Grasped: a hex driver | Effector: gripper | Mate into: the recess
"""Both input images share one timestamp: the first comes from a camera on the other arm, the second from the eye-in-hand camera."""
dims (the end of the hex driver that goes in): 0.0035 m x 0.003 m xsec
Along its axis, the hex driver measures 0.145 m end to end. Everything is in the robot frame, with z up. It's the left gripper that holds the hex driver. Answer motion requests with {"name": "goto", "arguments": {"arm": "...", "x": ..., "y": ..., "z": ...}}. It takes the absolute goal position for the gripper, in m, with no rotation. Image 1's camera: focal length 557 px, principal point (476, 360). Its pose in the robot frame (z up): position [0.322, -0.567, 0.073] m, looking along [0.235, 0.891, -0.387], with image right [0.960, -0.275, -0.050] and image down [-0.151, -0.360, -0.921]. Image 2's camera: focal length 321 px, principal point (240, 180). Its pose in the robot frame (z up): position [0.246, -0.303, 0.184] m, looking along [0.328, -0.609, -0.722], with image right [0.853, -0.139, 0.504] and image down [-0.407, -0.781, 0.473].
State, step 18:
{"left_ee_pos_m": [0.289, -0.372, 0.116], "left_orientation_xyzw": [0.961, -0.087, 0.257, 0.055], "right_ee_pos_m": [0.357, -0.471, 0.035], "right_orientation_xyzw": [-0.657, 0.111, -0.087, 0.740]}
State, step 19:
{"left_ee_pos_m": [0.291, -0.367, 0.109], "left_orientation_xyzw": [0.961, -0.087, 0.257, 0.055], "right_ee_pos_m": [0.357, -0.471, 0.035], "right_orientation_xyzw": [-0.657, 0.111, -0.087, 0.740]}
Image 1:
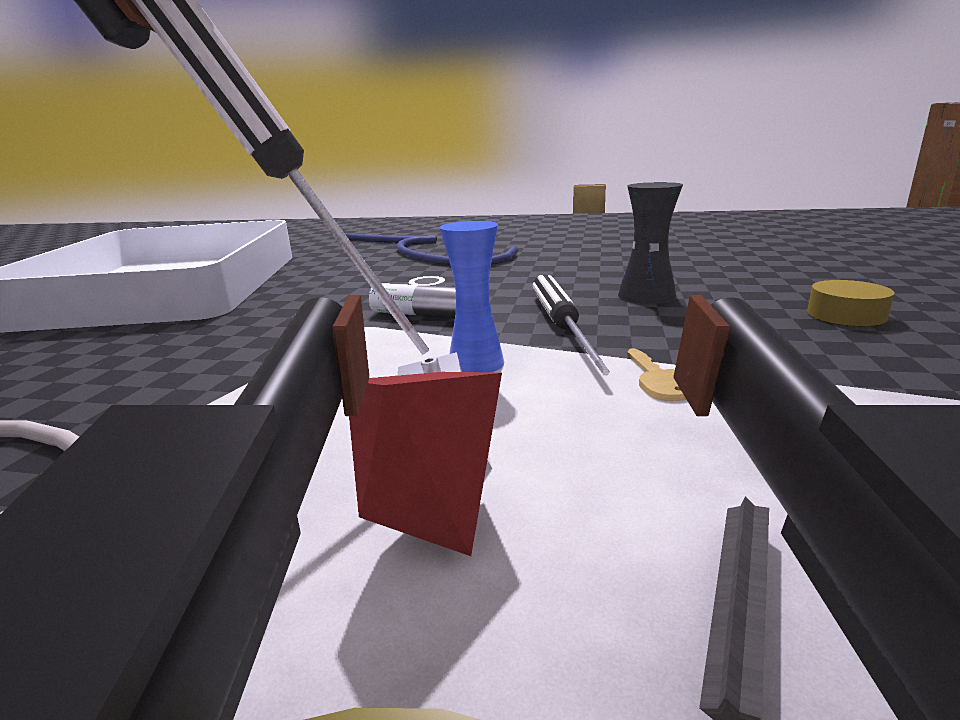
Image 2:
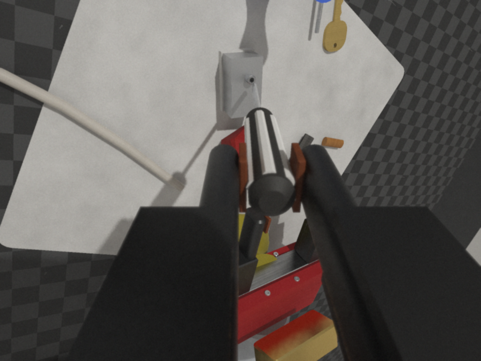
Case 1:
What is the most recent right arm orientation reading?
[-0.657, 0.111, -0.087, 0.740]

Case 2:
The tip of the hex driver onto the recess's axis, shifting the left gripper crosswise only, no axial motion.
{"name": "goto", "arguments": {"arm": "left", "x": 0.292, "y": -0.365, "z": 0.109}}

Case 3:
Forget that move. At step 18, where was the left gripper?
[0.289, -0.372, 0.116]

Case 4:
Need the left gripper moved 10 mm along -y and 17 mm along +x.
{"name": "goto", "arguments": {"arm": "left", "x": 0.308, "y": -0.377, "z": 0.109}}
